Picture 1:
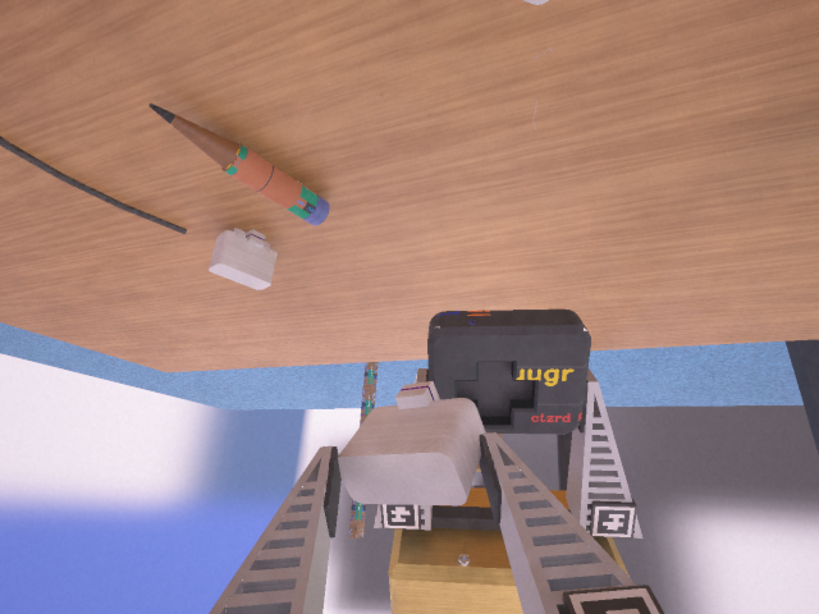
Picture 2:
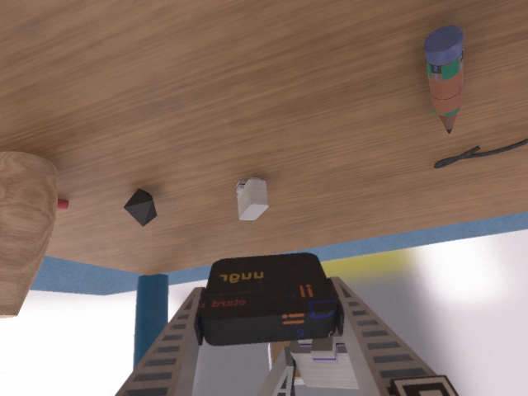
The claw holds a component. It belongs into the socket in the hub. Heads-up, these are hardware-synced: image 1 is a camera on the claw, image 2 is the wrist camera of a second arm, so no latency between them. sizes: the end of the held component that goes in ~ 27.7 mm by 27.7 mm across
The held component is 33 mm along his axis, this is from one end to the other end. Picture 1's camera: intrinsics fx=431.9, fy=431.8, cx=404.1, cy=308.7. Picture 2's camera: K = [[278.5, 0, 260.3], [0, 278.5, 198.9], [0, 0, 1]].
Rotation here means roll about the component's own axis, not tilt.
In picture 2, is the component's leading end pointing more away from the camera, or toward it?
toward
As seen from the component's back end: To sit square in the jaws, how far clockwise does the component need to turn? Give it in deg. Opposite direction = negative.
19
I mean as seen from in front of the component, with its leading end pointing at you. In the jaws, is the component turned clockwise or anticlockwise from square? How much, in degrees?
clockwise, 19°
